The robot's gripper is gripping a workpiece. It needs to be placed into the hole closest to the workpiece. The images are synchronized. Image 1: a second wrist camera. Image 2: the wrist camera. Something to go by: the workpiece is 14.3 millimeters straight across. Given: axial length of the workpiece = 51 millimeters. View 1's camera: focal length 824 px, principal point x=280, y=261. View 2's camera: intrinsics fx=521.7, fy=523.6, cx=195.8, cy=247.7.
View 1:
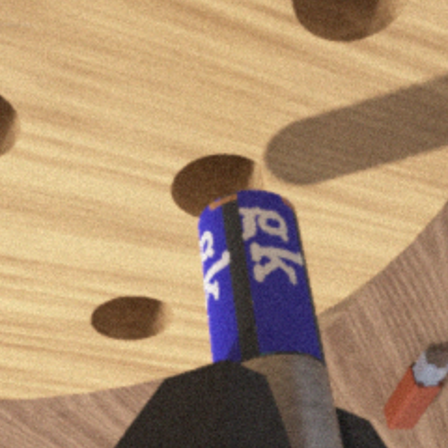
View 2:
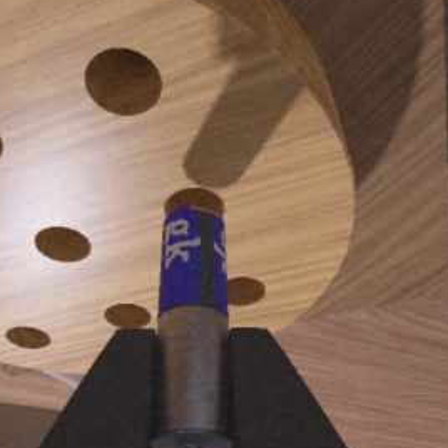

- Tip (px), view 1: x=247, y=220
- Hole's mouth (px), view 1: x=220, y=188
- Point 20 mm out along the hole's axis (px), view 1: x=234, y=295
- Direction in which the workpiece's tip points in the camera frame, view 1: [-0.14, -0.80, 0.59]
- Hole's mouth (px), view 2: x=194, y=209
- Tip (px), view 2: x=193, y=225
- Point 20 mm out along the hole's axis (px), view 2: x=194, y=274
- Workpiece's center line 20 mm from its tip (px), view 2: x=193, y=298
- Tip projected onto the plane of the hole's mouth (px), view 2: x=194, y=197
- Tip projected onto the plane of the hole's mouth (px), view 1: x=240, y=173
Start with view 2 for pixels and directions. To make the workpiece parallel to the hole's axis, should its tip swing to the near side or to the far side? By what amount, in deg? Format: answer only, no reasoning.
0.0°
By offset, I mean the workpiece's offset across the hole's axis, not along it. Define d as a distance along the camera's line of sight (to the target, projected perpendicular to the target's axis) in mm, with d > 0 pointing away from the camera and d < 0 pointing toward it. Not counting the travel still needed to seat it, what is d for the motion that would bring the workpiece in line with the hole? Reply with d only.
4.2
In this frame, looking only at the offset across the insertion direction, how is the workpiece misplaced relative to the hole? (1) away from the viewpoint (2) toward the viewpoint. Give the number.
2
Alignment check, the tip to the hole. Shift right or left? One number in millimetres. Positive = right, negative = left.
0.1
